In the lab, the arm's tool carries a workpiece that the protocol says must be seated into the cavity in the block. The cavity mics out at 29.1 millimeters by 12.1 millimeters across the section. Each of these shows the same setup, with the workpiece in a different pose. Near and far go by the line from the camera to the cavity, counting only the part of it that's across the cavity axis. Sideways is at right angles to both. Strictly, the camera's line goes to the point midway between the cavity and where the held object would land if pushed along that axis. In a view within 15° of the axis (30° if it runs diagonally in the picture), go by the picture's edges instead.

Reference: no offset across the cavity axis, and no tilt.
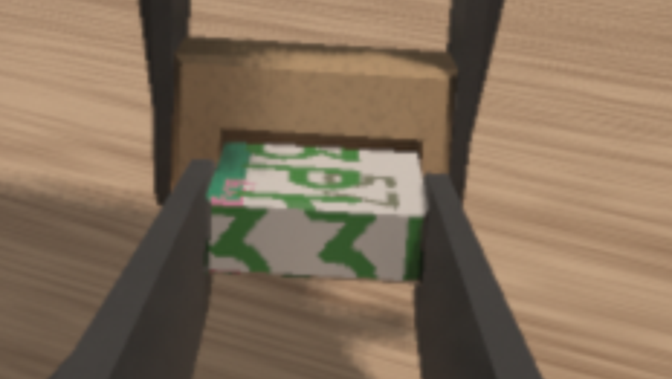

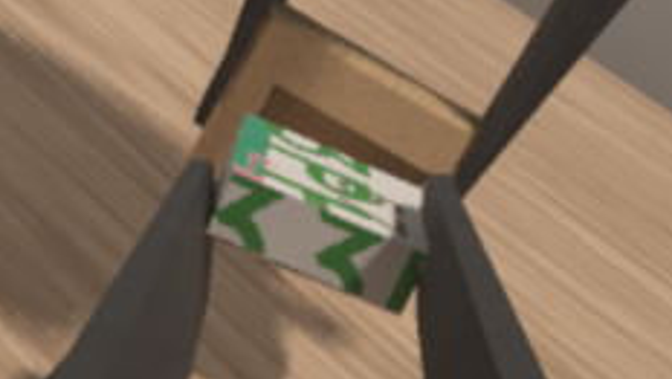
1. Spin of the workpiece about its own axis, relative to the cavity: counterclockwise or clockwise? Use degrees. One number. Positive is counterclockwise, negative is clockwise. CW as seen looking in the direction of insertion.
5

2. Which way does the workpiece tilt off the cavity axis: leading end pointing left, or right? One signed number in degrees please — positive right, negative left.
-6

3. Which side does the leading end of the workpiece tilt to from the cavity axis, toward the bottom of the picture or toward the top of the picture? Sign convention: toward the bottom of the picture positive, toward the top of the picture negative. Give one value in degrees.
-4

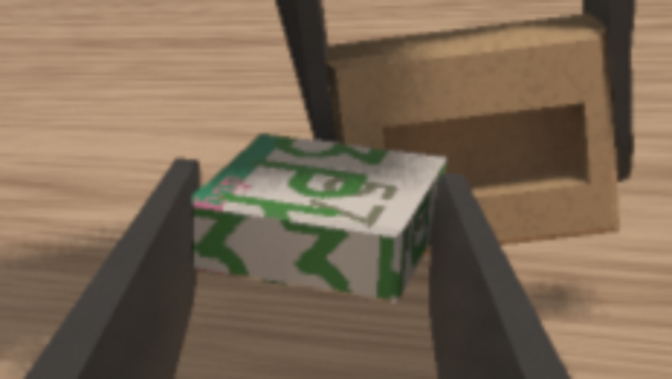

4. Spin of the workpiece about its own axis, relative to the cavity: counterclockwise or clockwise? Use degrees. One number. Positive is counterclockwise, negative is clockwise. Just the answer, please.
-11

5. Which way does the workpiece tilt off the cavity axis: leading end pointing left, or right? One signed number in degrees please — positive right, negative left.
16

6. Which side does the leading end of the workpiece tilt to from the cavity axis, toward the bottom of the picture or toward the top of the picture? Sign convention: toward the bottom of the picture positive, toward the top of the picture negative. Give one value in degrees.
-5

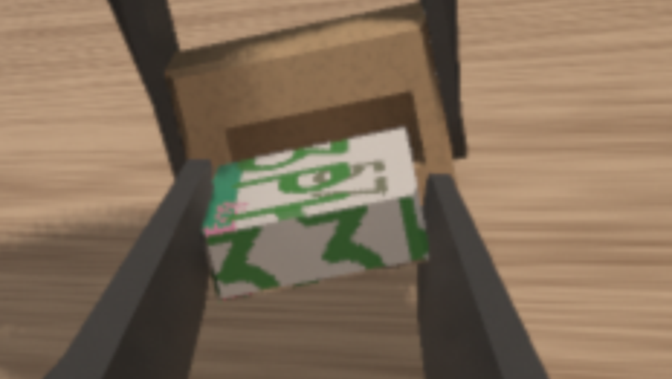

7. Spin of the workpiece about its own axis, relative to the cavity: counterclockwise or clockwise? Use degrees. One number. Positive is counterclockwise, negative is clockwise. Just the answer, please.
0

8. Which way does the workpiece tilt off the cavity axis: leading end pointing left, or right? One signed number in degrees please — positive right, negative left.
0

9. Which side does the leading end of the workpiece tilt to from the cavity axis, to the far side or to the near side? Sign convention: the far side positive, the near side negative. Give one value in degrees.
0

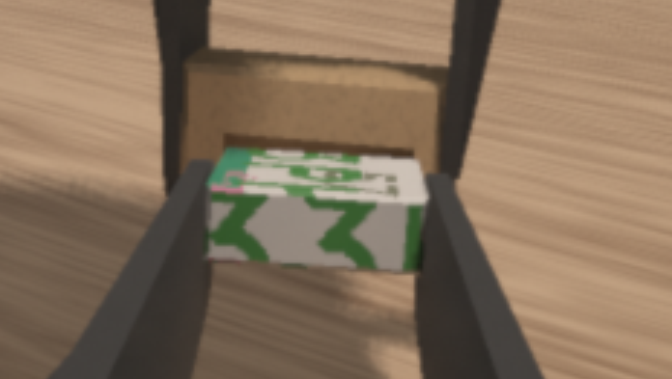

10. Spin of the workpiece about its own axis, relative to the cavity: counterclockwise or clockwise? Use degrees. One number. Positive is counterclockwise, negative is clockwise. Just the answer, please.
0

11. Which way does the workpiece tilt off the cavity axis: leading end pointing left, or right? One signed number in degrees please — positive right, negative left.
-3

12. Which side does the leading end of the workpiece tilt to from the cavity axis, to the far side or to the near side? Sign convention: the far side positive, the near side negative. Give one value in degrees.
6

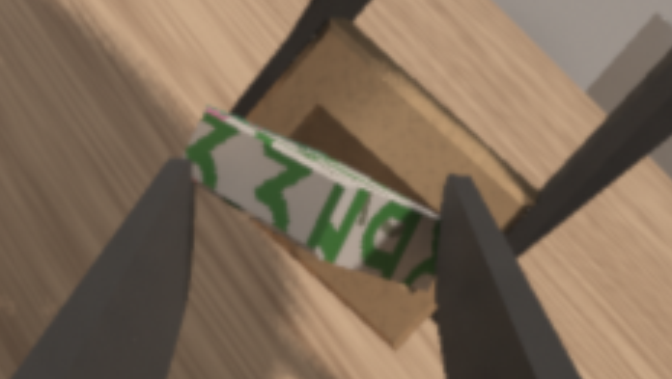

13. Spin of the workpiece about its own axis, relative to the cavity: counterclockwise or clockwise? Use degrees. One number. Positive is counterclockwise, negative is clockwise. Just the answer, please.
18

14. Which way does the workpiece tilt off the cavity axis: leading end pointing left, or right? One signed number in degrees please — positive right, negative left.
22

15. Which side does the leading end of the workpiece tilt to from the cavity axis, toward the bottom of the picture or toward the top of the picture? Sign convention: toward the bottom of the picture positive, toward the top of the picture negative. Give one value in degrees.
18

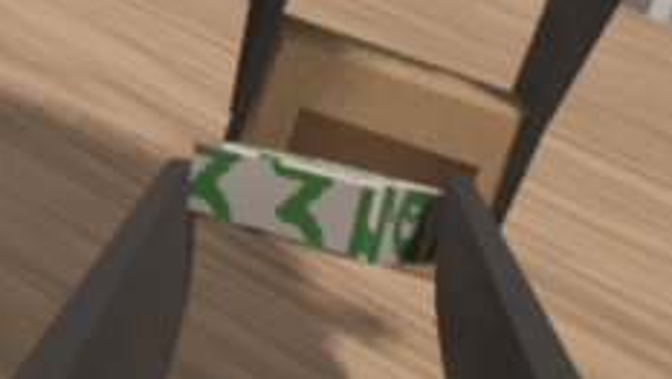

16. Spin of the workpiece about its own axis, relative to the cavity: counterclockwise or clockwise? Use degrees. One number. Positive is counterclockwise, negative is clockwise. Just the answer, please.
9

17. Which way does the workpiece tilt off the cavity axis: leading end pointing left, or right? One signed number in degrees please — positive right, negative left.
23

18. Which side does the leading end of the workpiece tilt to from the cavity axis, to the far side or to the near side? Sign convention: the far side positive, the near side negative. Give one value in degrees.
22

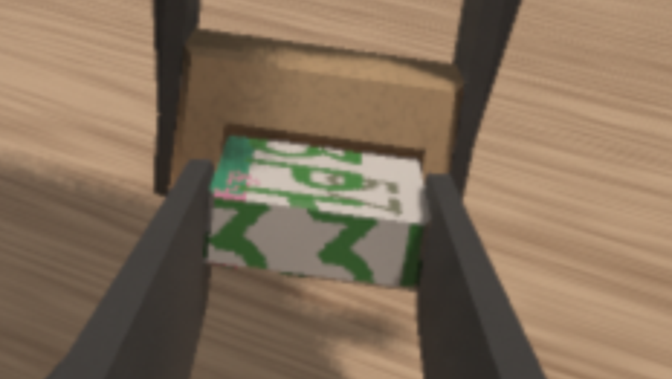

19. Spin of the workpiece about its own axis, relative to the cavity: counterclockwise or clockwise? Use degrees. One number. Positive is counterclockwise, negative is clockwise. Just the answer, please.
0

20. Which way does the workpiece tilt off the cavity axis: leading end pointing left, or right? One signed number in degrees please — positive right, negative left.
0

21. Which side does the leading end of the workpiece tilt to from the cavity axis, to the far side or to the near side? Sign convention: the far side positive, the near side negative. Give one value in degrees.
0
